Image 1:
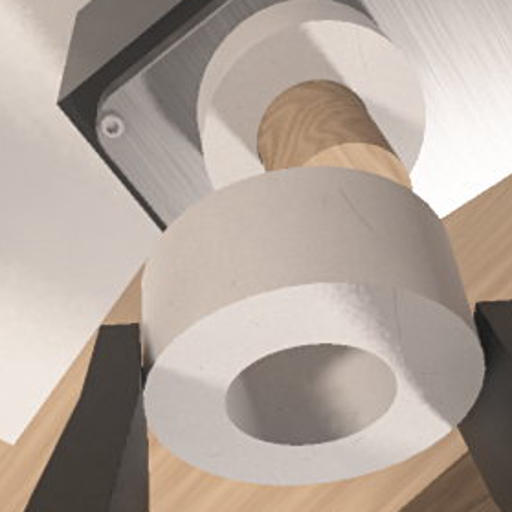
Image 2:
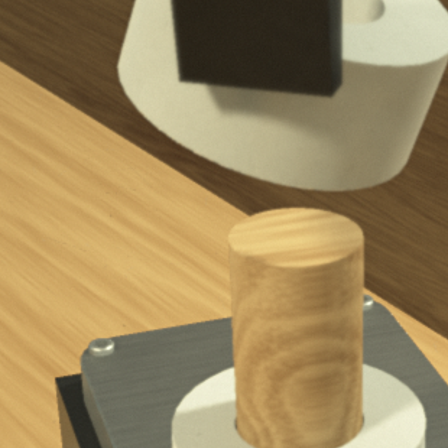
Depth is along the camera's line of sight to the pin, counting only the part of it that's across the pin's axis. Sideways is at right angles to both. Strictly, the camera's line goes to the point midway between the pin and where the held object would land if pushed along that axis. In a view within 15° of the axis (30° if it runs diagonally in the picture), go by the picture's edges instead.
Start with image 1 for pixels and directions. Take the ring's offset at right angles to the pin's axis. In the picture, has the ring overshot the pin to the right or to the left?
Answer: It has overshot to the left.

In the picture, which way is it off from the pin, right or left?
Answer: left

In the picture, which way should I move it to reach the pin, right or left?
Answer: right

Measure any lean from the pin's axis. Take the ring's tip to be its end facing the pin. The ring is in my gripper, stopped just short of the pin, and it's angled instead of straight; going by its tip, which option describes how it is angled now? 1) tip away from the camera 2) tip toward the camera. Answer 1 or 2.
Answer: 2

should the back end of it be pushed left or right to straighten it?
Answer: right

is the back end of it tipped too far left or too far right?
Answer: left

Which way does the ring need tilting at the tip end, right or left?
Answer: Left
